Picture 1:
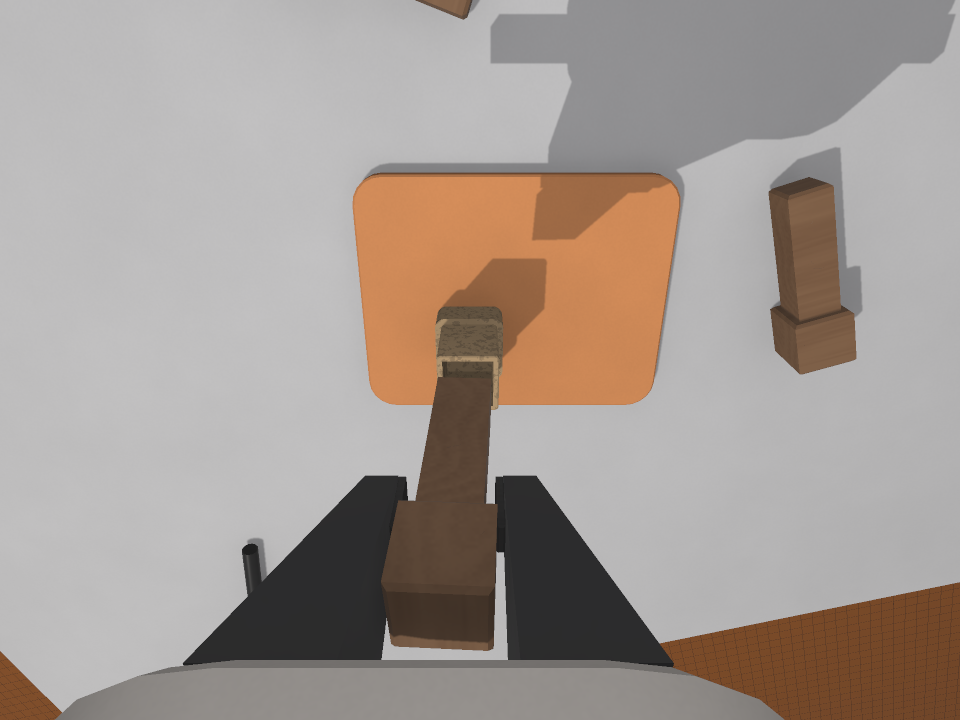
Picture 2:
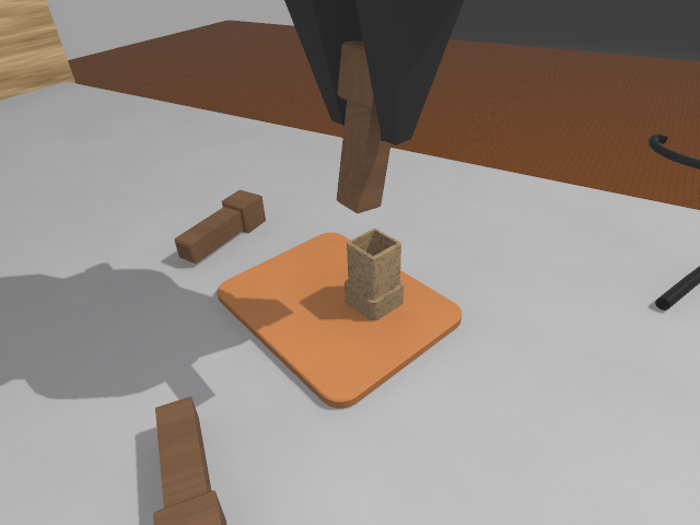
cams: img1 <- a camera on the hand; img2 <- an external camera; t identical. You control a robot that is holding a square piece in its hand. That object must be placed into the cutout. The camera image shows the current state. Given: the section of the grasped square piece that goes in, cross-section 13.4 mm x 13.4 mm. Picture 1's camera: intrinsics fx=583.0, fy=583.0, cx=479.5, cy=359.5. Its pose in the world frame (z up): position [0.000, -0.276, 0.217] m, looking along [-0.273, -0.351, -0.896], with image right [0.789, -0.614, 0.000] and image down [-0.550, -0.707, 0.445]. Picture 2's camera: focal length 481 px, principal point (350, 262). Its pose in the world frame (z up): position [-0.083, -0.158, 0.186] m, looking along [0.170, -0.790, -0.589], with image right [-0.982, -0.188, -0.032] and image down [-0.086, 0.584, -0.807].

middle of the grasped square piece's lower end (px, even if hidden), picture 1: (465, 396)
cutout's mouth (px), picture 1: (468, 384)
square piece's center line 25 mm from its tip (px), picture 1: (457, 465)
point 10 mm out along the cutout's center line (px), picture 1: (467, 400)
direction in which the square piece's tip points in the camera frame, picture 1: [0.05, -0.57, 0.82]
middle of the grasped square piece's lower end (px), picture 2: (358, 205)
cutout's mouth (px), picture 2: (374, 242)
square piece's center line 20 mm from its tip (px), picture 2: (364, 160)
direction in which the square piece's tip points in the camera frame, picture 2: [-0.11, 0.84, 0.54]
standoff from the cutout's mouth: 23.4 mm
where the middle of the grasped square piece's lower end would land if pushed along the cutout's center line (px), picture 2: (359, 250)
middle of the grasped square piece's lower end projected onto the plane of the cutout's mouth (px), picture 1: (467, 356)
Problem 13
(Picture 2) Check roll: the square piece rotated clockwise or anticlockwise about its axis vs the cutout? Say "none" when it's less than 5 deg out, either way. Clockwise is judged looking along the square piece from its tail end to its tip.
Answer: none
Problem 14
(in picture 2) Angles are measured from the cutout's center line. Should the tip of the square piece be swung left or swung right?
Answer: It should be swung right.
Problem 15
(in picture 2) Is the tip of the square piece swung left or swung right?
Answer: It's swung left.
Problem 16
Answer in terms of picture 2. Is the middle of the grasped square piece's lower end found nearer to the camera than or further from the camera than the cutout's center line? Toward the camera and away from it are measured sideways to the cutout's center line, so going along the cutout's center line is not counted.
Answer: nearer
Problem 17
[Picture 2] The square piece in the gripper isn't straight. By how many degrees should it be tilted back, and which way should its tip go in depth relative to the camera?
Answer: 4°, tip away from the camera
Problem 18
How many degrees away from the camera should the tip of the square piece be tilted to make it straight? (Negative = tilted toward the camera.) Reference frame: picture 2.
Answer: 4°
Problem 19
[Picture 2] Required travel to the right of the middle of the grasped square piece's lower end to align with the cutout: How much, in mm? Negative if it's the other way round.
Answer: 6.7
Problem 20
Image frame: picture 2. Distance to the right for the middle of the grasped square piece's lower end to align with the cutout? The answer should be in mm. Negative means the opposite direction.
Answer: 6.7
